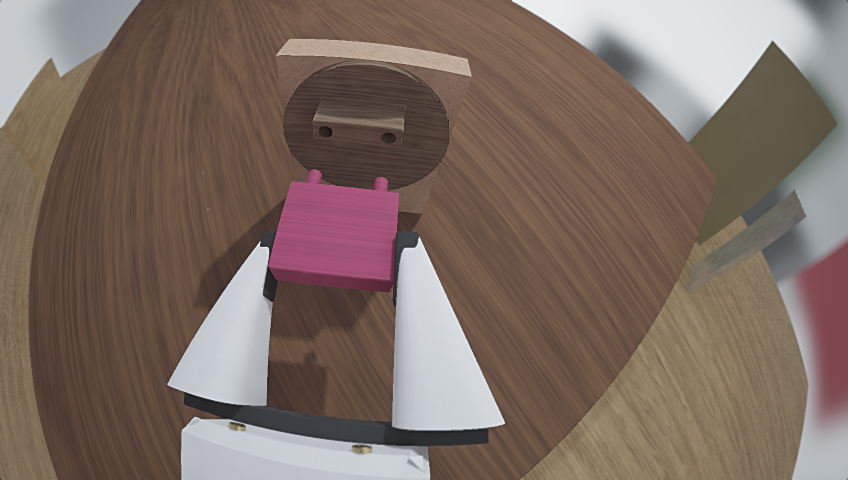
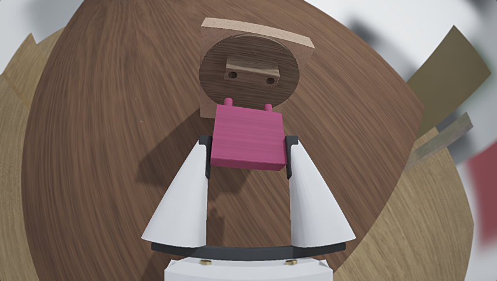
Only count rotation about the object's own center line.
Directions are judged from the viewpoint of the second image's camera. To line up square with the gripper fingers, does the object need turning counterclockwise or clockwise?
Counterclockwise

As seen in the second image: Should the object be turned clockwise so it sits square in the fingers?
No
